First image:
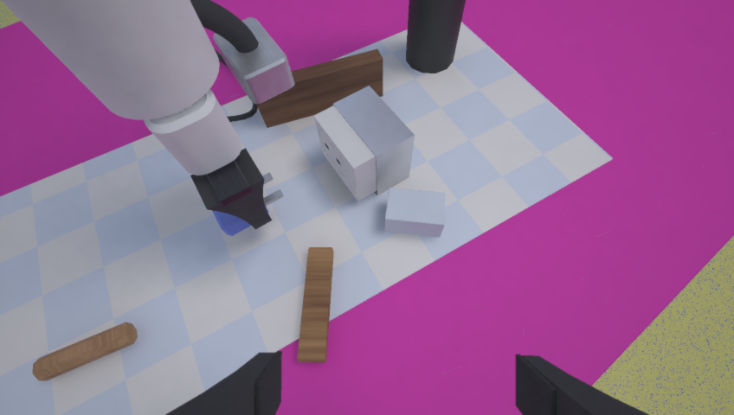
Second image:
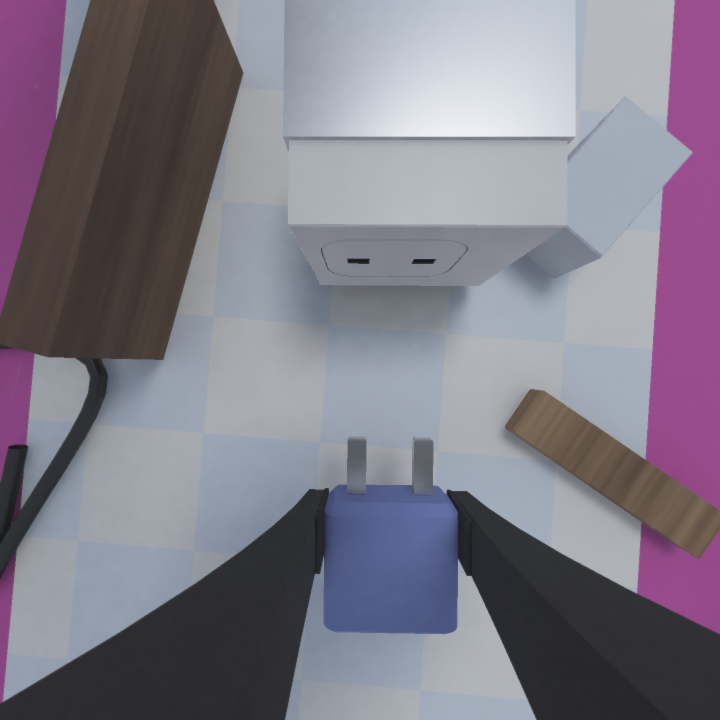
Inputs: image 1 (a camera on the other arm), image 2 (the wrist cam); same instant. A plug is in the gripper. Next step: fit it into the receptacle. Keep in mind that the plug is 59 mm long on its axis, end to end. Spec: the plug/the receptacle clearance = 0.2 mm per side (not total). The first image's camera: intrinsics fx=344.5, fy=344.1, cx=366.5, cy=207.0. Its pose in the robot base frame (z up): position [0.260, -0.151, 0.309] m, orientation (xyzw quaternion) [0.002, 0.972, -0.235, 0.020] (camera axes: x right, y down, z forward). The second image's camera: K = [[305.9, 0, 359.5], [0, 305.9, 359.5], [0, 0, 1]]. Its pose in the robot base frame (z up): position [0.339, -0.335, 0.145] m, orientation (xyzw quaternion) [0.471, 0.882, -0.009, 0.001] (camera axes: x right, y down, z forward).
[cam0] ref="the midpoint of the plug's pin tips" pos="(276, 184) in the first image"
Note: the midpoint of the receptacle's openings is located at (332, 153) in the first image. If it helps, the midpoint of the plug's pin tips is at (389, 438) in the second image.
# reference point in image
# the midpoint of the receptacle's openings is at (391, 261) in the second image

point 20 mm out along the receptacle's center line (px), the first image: (314, 163)
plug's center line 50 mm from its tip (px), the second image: (388, 587)
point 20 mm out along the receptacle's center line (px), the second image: (390, 320)
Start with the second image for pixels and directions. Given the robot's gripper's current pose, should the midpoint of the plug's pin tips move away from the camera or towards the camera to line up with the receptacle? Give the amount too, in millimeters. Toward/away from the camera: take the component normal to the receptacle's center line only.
towards, 0.2 mm
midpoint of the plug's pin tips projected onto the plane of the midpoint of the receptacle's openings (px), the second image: (391, 261)
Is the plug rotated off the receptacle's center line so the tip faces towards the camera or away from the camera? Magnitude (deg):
0 degrees
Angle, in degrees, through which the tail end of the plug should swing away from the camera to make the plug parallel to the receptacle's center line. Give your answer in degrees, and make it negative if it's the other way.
0
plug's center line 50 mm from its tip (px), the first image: (226, 211)
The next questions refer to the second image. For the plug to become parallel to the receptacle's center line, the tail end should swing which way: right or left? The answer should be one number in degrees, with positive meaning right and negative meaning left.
0
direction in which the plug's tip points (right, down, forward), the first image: [0.84, -0.50, 0.22]
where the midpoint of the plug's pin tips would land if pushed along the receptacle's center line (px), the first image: (332, 153)
